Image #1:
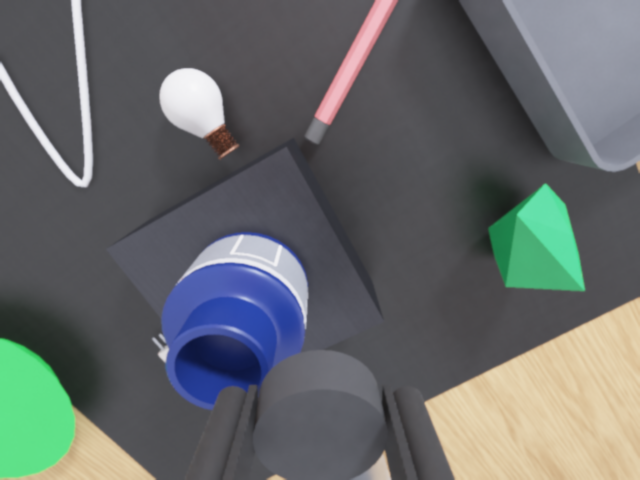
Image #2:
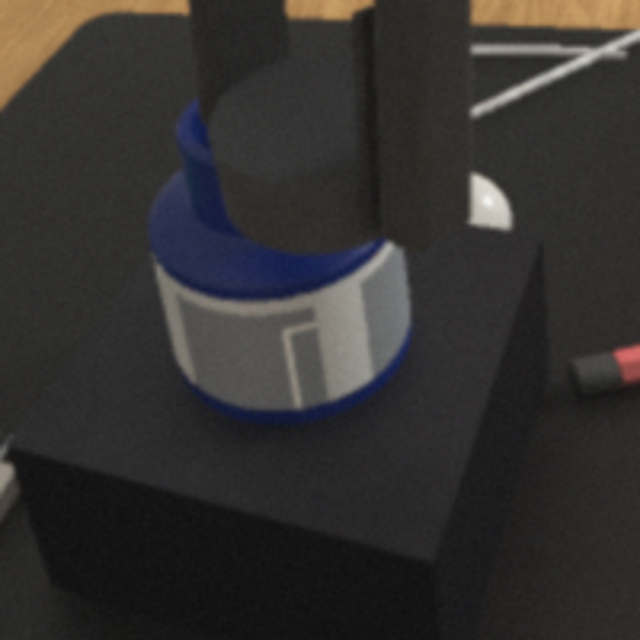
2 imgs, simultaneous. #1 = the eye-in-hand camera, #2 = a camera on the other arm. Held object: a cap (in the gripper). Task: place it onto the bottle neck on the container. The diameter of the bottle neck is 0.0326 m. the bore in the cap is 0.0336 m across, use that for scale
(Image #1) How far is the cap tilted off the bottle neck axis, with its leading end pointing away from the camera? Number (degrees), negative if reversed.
-3

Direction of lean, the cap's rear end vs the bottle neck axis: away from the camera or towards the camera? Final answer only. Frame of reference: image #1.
away

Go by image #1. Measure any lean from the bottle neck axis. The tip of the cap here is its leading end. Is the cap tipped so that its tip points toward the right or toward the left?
Its tip points toward the left.

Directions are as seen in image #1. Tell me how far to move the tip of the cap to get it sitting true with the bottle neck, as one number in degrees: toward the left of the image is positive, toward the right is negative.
-2°

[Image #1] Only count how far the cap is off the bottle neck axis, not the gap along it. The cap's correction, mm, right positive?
-32 mm

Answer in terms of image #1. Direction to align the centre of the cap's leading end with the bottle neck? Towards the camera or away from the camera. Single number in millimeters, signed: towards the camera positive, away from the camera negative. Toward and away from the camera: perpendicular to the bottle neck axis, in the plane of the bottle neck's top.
1
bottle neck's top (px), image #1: (218, 371)
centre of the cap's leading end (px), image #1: (319, 397)
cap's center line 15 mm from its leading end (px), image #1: (320, 440)
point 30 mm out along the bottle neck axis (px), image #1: (184, 458)
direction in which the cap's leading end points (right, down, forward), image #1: [-0.03, -0.39, 0.92]
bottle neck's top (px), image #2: (256, 116)
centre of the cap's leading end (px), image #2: (326, 182)
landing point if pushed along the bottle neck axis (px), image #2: (328, 196)
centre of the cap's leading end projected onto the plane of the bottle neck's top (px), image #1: (319, 390)

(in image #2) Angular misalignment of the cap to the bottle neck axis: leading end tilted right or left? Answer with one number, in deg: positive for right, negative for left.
2

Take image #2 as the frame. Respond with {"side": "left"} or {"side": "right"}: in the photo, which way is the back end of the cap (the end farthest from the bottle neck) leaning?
{"side": "left"}
